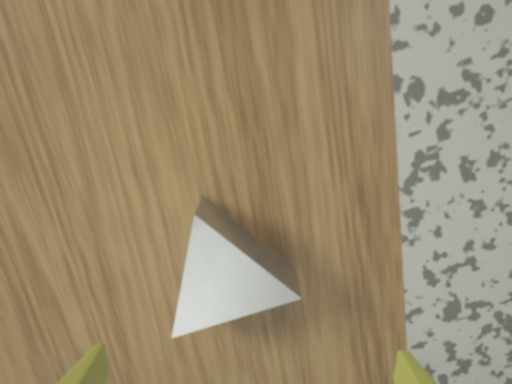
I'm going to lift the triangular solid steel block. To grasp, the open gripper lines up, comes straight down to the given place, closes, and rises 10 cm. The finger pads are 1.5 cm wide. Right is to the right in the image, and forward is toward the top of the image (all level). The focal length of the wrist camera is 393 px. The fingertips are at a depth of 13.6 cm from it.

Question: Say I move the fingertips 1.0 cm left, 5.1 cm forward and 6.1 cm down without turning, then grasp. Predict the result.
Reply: The fingers miss it, and close on air.

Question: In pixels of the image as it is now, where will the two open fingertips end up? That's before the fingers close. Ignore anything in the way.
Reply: (120, 168) and (342, 173)

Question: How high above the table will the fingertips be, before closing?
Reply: 1.1 cm

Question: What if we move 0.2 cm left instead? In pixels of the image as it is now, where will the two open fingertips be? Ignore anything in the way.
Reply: (102, 358) and (391, 364)

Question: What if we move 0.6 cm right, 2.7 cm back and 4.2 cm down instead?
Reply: (159, 340) and (372, 345)

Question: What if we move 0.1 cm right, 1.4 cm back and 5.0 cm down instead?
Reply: (151, 306) and (359, 311)

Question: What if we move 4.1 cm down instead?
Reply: (140, 291) and (365, 296)

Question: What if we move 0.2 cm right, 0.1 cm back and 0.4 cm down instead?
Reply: (117, 353) and (398, 359)
